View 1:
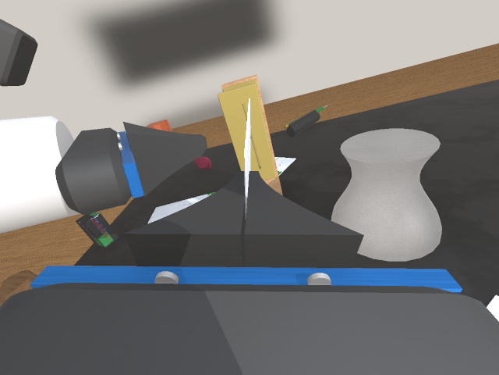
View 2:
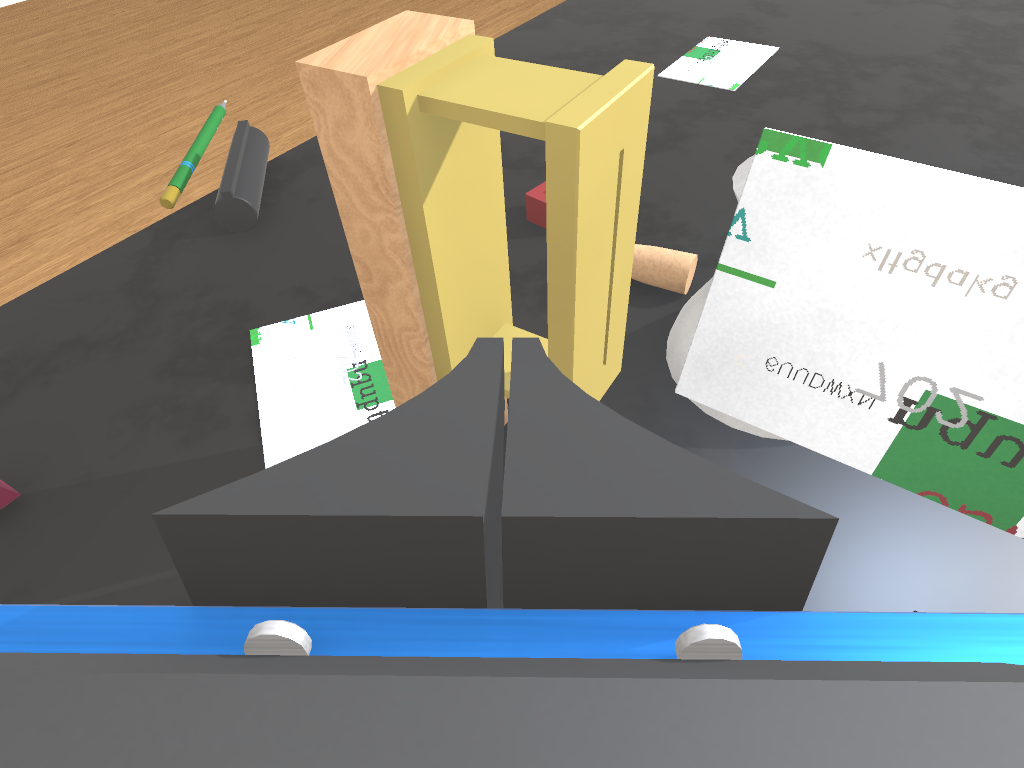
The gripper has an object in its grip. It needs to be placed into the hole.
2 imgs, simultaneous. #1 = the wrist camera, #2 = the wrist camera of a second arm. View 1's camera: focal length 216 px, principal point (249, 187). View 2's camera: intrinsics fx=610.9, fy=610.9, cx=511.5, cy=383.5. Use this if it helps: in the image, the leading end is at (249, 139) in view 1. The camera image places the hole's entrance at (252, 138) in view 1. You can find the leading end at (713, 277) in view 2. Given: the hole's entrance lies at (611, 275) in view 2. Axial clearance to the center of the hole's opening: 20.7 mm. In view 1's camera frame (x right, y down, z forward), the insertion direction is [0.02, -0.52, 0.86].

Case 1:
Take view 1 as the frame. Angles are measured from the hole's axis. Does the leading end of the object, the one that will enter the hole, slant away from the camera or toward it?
toward

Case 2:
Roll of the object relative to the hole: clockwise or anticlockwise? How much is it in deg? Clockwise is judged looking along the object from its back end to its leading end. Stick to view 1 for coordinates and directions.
14° clockwise

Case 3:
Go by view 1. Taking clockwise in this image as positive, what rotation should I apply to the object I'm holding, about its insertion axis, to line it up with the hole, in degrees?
-14°

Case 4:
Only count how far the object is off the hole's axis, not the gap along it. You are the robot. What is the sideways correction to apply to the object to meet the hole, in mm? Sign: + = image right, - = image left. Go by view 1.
+2 mm

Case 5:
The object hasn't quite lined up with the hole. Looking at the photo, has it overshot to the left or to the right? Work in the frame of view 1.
It has overshot to the left.

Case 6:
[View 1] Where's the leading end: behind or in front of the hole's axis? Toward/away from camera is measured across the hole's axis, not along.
In front

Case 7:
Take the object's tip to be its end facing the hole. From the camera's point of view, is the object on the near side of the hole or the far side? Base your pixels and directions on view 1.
The near side.

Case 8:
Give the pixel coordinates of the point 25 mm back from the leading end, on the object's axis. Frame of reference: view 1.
(249, 154)

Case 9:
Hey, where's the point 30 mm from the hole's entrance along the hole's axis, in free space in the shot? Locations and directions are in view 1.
(252, 153)

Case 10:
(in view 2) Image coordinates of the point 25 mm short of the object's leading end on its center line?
(852, 324)

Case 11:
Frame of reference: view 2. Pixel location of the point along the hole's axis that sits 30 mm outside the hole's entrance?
(754, 320)

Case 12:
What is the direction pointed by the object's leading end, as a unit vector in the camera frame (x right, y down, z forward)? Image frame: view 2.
[-0.84, -0.39, 0.37]

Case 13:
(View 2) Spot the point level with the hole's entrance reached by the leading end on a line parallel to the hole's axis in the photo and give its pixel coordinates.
(613, 247)

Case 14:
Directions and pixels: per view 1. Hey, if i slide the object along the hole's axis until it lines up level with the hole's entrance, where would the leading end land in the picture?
(250, 130)
